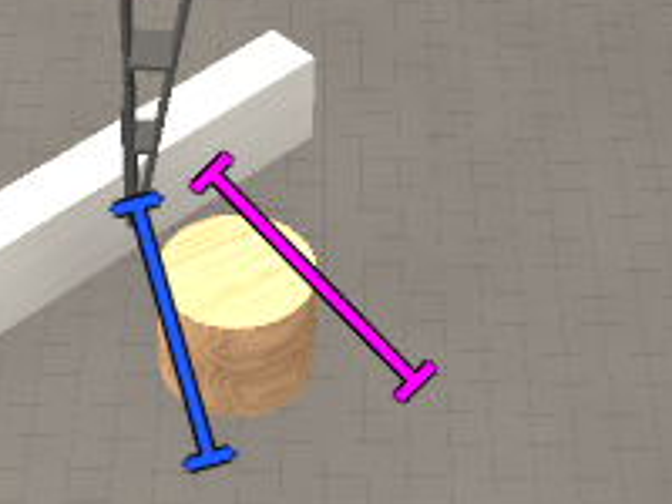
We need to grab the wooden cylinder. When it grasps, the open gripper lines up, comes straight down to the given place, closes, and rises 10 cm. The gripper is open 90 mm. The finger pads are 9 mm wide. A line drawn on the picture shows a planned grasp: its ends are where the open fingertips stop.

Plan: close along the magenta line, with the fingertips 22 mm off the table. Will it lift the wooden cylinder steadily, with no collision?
No
